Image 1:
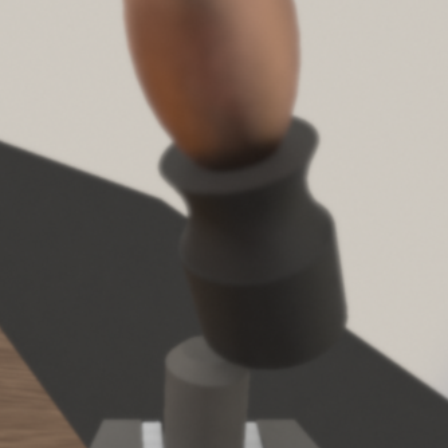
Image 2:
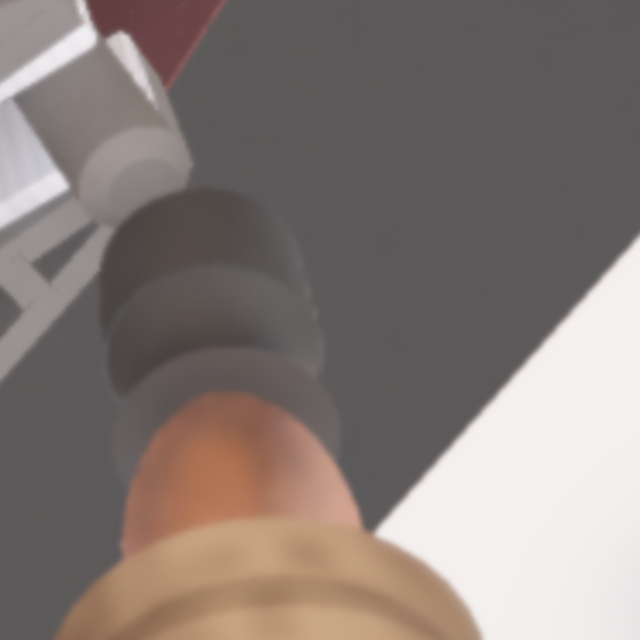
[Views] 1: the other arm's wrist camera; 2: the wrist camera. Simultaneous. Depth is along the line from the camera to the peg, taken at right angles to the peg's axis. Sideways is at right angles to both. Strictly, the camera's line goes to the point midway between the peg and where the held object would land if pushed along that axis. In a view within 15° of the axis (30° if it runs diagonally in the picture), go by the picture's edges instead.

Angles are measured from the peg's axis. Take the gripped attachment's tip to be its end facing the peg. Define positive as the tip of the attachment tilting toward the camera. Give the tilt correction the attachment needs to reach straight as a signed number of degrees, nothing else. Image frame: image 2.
16
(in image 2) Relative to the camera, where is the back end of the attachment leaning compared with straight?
Toward the camera
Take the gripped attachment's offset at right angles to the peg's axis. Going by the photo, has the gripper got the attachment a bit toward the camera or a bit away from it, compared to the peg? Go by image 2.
A bit away from the camera, 6.8 mm.
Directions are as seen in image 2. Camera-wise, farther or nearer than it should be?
Farther
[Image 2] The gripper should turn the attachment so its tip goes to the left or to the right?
So the tip goes to the left.
